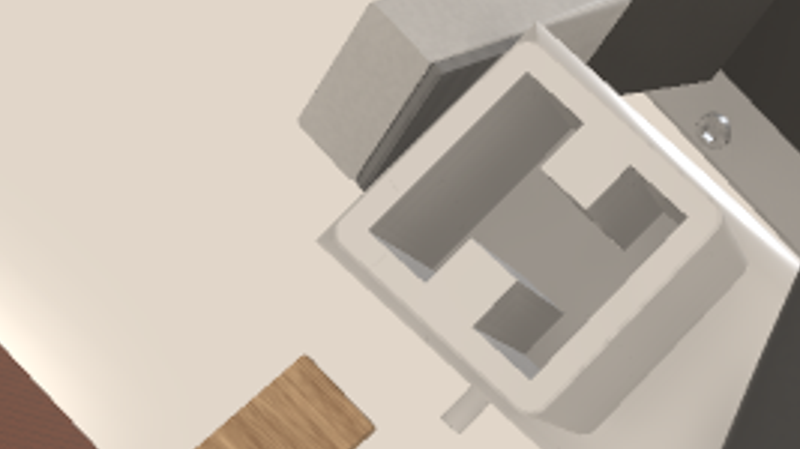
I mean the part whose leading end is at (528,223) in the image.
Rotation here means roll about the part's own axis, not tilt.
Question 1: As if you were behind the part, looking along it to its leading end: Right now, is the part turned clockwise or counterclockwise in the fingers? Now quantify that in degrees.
4 degrees clockwise
